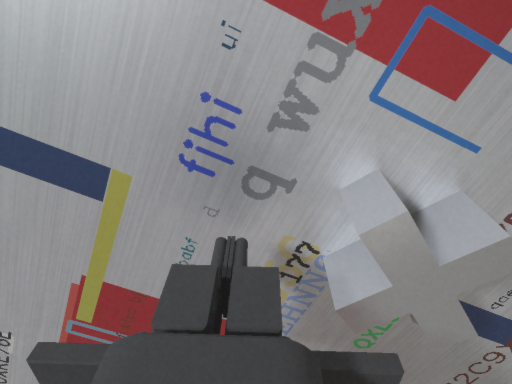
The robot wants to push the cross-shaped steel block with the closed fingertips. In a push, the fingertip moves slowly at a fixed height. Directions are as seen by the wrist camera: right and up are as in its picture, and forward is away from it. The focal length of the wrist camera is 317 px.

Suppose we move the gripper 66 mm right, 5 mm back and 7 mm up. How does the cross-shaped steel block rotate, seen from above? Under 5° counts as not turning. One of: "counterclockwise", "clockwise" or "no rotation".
clockwise
